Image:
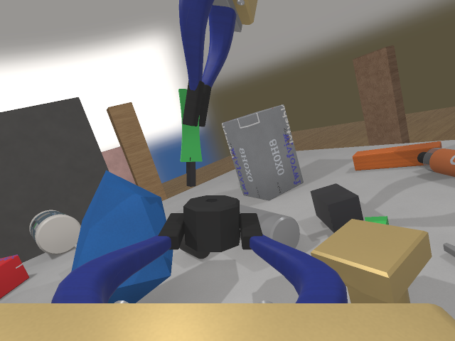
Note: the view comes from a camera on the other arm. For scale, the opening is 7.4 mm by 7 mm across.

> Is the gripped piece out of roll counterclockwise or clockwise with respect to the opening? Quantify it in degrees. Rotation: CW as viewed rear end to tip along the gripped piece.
Hard to tell from this view: probably between 31° clockwise and 19° counterclockwise. A closer look or another angle would help.
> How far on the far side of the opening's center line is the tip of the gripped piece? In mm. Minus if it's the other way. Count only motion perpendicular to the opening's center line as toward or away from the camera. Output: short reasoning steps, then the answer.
Tip at (191, 185), opening at (212, 200)
Gap along the axis ≈ 0.2 mm
Pushed straight in, it lands at (191, 186)
Its miss has a component of 15.0 px farther from the camera
Scale that way ≈ 0.37 px/mm
Offset = 15.0 / 0.37 = 40.5 mm
So: 40.5
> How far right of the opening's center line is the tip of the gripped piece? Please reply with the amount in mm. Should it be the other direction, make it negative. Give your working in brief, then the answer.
Tip at (191, 185), opening at (212, 200)
Gap along the axis ≈ 0.2 mm
Pushed straight in, it lands at (191, 186)
Its miss has a component of 19.5 px left
Scale that way ≈ 1.68 px/mm
Offset = 19.5 / 1.68 = 11.6 mm
So: -11.6
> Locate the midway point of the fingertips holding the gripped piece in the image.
(194, 125)
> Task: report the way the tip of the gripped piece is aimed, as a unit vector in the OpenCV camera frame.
[0.00, 0.99, 0.15]
